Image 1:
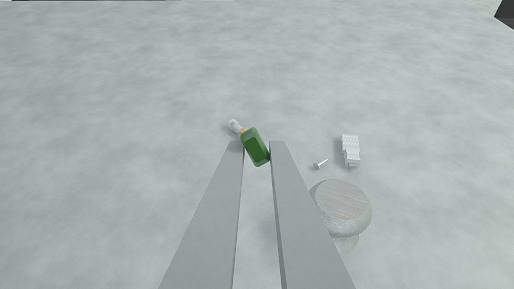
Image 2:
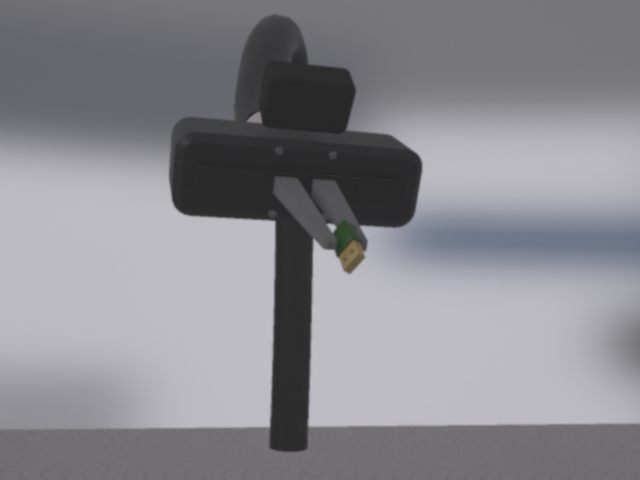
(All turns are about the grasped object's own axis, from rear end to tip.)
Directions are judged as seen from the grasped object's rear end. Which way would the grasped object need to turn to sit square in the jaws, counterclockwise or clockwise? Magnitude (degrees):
28° clockwise
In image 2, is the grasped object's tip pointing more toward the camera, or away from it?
Toward
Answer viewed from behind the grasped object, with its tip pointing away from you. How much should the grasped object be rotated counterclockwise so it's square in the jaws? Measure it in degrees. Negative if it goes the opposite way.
-28
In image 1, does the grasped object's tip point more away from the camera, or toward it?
Away
